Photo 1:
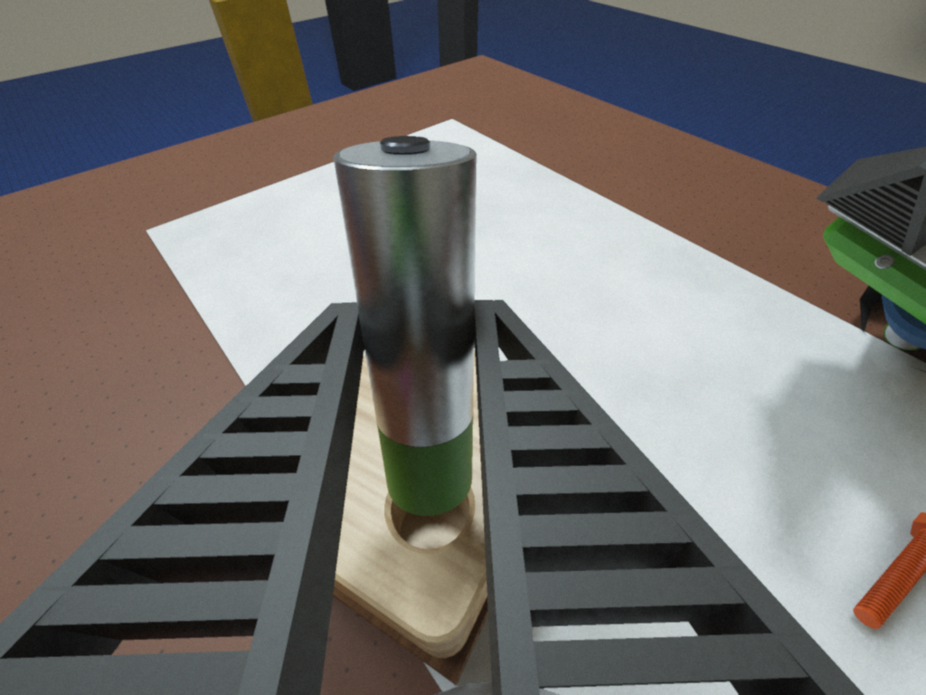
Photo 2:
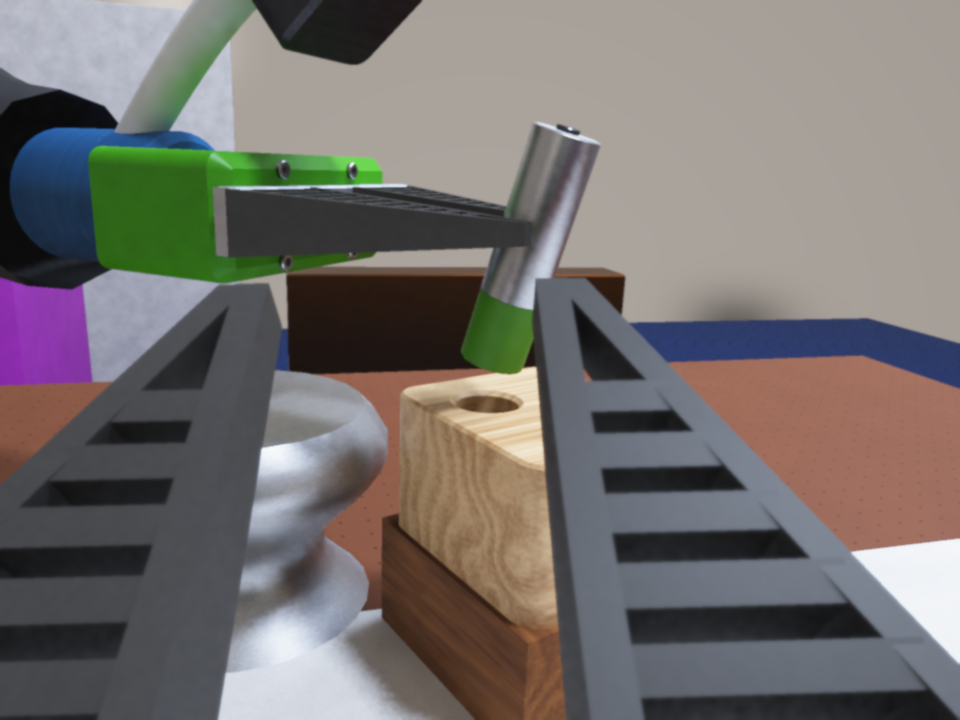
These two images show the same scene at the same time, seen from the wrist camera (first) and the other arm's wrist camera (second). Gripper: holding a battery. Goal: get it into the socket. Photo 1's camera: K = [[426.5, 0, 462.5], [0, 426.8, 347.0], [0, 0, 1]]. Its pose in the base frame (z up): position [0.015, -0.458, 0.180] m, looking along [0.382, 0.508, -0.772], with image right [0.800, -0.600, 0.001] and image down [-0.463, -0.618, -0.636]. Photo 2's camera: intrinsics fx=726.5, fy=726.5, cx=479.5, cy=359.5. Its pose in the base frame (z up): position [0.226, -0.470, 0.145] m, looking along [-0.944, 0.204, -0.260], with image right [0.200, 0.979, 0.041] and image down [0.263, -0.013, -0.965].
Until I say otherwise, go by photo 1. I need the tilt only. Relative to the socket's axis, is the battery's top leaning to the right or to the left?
right

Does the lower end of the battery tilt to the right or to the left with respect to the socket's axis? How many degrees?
3° left

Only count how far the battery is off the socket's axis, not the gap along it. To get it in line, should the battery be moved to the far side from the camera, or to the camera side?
To the camera side, 1.0 mm.

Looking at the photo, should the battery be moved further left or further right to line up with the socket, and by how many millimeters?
Further left, 0.9 mm

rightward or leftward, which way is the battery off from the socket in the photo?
rightward

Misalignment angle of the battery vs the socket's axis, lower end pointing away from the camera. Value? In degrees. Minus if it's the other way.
-16

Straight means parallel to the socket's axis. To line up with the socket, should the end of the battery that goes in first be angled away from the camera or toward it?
away
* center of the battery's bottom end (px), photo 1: (429, 478)
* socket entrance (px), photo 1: (429, 504)
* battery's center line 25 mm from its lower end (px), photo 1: (423, 389)
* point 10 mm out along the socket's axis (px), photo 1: (427, 488)
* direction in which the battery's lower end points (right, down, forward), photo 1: [0.00, 0.82, 0.57]
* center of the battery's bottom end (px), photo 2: (491, 360)
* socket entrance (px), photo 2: (487, 401)
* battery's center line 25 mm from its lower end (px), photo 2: (518, 279)
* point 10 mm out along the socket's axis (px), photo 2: (488, 368)
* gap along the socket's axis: 12.6 mm
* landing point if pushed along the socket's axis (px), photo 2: (489, 402)
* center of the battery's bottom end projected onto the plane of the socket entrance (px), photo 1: (432, 499)

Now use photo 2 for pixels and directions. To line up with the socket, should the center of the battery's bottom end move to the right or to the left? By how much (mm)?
0.8 mm left
